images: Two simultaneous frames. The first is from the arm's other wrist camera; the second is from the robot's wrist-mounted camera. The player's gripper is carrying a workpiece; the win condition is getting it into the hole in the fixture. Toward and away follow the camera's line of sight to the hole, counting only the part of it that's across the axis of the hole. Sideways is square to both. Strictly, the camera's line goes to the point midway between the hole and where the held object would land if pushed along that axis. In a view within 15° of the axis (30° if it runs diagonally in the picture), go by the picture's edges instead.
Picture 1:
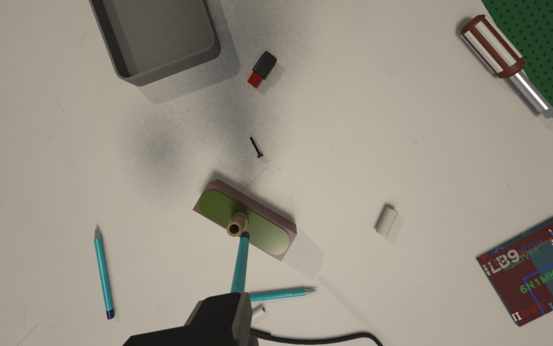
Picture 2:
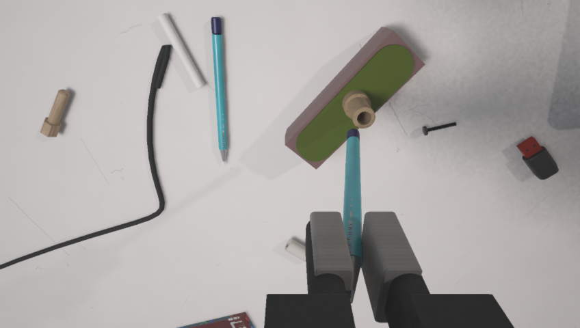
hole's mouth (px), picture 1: [234, 229]
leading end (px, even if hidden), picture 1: [245, 235]
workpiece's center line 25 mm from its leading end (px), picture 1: [243, 250]
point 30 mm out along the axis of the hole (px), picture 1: [225, 240]
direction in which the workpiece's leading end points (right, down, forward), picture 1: [-0.08, -0.16, 0.98]
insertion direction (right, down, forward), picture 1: [0.00, 0.00, 1.00]
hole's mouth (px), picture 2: [364, 118]
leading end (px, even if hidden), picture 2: [353, 133]
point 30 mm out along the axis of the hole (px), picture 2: [376, 139]
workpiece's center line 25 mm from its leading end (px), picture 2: [353, 153]
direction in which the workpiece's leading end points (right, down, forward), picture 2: [0.17, -0.51, 0.85]
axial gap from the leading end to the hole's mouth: 2.2 mm
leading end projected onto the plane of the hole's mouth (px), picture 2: [352, 132]
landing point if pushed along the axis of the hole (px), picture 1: [245, 234]
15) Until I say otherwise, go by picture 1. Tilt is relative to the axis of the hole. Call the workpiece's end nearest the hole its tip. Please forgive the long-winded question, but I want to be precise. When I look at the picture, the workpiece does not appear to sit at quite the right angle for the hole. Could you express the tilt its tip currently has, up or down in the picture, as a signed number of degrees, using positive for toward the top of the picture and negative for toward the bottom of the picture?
+9°
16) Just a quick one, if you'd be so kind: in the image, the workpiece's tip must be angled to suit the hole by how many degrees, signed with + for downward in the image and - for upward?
+9°
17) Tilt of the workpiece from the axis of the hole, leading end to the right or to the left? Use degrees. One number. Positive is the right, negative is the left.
-5
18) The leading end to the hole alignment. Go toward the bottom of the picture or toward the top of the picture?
up
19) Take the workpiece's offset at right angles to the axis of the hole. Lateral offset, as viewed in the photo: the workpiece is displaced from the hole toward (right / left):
Right
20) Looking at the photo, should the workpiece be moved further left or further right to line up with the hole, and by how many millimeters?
Further left, 9.5 mm
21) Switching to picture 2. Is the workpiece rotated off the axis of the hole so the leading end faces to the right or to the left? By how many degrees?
10 degrees right
